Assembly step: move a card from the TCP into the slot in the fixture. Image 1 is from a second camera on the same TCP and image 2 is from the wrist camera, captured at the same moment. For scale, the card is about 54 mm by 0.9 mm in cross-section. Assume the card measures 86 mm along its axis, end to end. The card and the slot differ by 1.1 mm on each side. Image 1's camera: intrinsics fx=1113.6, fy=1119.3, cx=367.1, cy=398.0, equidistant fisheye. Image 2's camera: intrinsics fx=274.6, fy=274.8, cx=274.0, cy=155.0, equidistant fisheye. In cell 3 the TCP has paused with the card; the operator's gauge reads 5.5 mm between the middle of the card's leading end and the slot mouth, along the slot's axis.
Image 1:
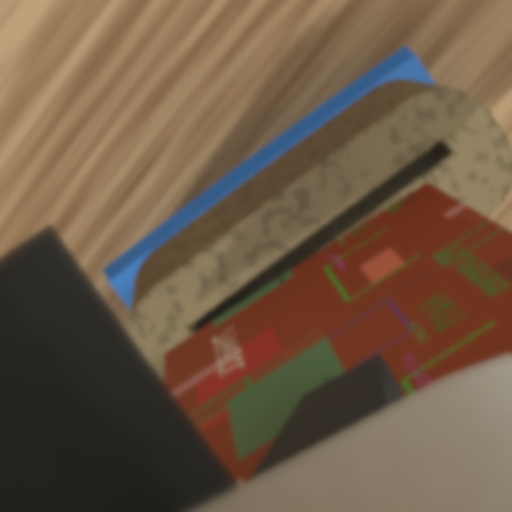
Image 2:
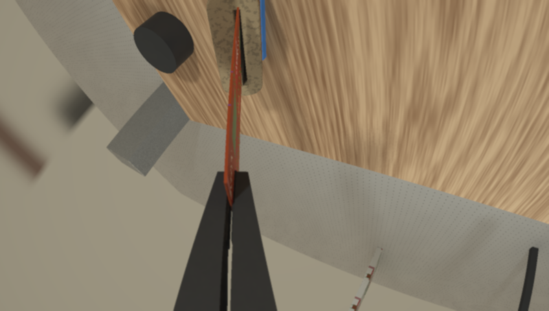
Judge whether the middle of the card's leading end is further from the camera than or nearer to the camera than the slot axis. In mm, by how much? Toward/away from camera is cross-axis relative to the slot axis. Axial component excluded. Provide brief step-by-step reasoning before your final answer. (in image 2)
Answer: Image 2: tip at (239, 50), slot at (241, 52)
Image 1: tip at (296, 268), slot at (321, 239)
Let g be the gap along the axis, d the offset away from image 2's camera, and s the offset to the right in image 2
s ≈ -1.2 mm
In image 2 it looks -1.3 mm out along the axis: 0.64 g + 0.76 d = -1.3
In image 1 it looks -6.5 mm across the axis (right is positive): 0.99 d + 0.15 s = -6.5
Solving: g = 5.5 mm, d = -6.4 mm
So: Nearer, 6.4 mm
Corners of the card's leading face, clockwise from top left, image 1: (170, 348), (420, 186), (422, 190), (173, 352)
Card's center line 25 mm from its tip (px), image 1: (315, 303)
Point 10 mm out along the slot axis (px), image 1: (329, 250)
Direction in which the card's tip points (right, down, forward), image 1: [-0.18, -0.32, 0.93]
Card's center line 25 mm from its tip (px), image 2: (237, 83)
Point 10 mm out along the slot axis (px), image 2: (240, 64)
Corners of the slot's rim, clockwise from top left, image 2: (233, 10), (240, 10), (247, 86), (242, 86)
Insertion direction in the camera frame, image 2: [-0.04, -0.88, 0.48]
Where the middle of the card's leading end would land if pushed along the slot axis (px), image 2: (239, 43)
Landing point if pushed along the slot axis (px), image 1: (292, 262)
